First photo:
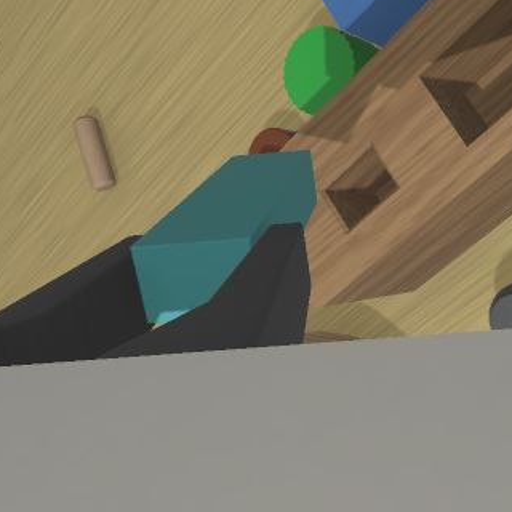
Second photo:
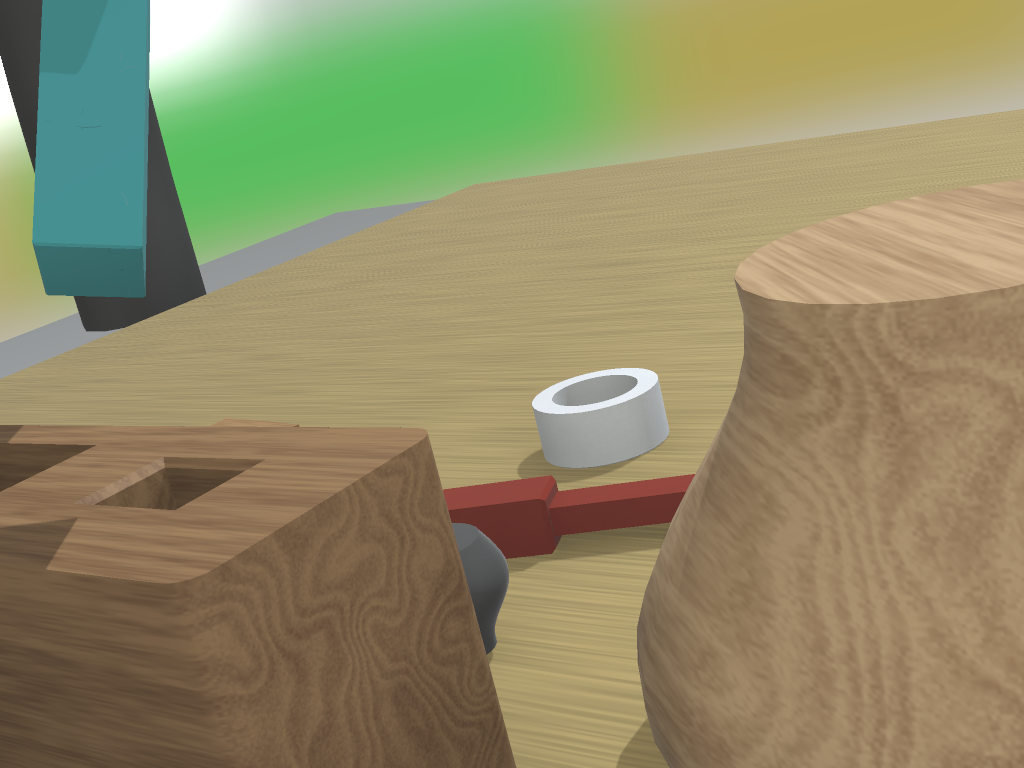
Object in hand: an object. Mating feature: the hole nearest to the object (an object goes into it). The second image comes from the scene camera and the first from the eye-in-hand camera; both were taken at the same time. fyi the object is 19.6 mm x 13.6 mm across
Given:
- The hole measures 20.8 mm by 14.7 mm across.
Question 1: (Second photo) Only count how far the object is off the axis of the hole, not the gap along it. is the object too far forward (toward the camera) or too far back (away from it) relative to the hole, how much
too far forward, 3.8 mm

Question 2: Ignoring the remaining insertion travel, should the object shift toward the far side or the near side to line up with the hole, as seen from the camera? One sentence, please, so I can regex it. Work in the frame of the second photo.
It should shift toward the far side.

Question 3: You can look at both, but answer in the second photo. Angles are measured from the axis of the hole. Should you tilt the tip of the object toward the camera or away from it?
away

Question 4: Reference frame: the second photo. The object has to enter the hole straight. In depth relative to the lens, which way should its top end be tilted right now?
Toward the lens

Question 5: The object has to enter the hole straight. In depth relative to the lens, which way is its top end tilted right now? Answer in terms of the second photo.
Away from the lens

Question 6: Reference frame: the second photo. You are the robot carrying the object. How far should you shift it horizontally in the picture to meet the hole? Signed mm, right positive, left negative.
+1.1 mm

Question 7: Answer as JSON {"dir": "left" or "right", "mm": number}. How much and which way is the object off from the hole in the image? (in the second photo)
{"dir": "left", "mm": 1.1}

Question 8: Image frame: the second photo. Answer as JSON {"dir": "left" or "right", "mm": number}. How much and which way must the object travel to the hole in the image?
{"dir": "right", "mm": 1.1}

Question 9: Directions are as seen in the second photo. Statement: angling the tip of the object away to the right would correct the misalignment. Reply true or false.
true

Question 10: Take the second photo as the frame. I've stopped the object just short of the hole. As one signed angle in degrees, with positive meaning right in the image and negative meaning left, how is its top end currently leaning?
18°
